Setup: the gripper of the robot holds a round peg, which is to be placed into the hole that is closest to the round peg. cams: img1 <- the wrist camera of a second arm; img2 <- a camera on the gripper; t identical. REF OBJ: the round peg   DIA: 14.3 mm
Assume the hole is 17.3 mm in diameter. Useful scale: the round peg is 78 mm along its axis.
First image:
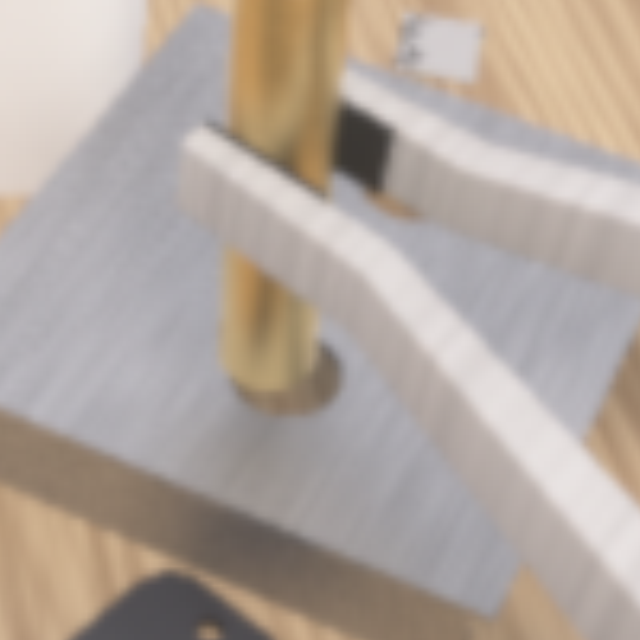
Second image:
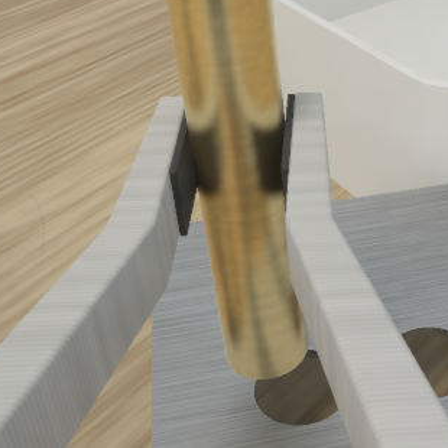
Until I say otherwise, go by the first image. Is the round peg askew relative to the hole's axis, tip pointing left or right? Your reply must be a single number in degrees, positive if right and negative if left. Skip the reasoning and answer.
0
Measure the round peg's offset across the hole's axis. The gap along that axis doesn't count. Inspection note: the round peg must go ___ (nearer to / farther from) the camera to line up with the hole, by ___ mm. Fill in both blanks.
Farther from, 4.6 mm
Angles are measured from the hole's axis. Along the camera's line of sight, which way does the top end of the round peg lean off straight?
Toward the camera
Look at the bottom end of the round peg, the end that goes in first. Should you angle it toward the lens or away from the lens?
toward
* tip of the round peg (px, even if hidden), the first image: (266, 360)
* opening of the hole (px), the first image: (286, 373)
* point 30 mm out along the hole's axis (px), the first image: (299, 233)
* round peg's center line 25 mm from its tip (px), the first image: (274, 244)
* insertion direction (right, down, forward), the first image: [-0.07, 0.64, 0.76]
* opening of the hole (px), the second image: (302, 385)
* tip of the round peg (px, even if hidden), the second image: (268, 355)
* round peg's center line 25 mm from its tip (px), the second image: (253, 243)
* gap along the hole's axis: 7.8 mm
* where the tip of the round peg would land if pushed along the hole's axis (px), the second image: (271, 386)
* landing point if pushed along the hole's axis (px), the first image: (264, 394)
